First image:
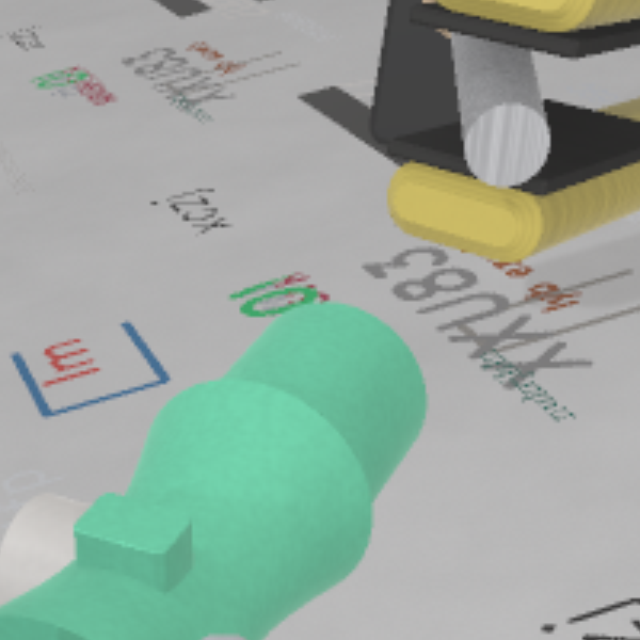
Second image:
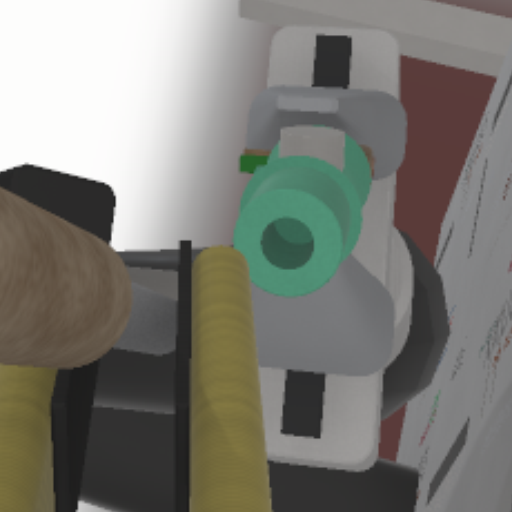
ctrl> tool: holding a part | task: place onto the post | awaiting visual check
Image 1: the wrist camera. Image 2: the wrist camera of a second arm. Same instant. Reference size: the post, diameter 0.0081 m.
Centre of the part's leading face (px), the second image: (287, 243)
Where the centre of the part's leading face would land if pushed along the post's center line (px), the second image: (273, 225)

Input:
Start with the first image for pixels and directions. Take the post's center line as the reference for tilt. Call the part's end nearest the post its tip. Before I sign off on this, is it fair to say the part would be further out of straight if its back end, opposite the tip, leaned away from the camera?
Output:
No

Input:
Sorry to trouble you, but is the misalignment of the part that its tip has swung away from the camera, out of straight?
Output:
Yes
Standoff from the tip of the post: 21.0 mm
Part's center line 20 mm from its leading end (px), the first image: (251, 498)
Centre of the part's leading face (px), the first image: (339, 388)
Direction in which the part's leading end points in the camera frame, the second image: [-0.19, 0.12, -0.97]
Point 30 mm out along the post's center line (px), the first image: (532, 293)

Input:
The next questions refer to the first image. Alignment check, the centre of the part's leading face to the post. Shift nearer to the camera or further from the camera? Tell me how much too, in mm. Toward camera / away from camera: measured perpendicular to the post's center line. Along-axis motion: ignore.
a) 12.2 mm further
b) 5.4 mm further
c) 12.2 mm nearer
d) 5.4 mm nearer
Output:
c

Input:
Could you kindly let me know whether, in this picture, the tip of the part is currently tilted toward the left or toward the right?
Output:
The tip is tilted toward the right.

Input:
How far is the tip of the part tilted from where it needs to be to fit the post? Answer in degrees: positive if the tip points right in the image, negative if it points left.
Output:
+21°

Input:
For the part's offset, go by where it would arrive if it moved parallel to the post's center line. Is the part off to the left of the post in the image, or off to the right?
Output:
It's off to the left.

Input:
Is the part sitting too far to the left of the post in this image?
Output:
Yes
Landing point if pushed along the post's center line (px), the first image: (341, 283)
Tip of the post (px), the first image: (507, 146)
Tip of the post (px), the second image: (159, 325)

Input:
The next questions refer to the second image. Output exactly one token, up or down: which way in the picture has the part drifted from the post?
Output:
up

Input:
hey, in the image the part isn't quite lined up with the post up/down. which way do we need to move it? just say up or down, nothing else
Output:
down

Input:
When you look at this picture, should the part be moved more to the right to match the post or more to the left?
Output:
left

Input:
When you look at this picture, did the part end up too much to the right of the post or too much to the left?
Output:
right
